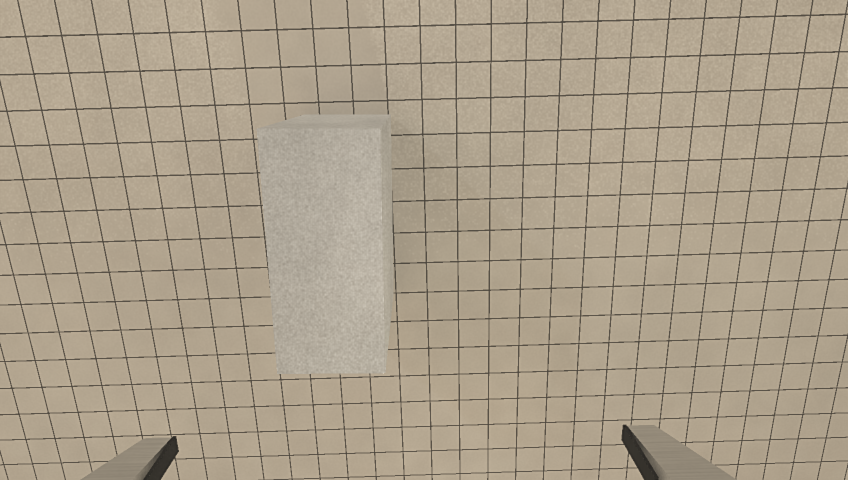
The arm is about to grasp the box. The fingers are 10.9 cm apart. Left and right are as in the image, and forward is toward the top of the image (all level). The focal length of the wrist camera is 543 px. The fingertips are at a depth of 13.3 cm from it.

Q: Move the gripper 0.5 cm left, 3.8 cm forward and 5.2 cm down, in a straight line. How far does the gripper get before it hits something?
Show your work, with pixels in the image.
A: Path of the gripper's tip: (400, 437) to (389, 233)
Height above the table: 6.5 cm to 1.2 cm
Nothing is in the way.
Answer: All the way

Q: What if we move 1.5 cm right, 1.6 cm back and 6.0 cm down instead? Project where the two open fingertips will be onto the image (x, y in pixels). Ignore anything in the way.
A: (295, 375) and (598, 368)
